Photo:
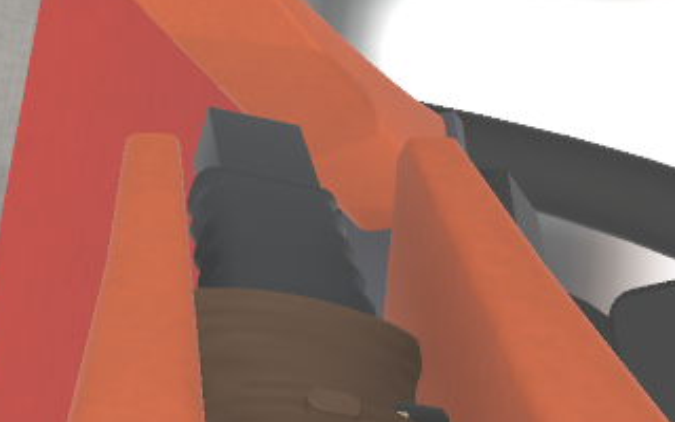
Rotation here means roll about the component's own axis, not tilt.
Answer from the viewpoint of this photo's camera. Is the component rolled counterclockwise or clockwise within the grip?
clockwise
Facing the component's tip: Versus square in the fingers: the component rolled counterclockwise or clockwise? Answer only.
counterclockwise
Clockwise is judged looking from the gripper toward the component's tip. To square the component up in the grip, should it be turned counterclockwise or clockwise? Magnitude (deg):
counterclockwise, 13°
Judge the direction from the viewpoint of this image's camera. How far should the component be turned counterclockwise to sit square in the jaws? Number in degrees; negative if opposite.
13
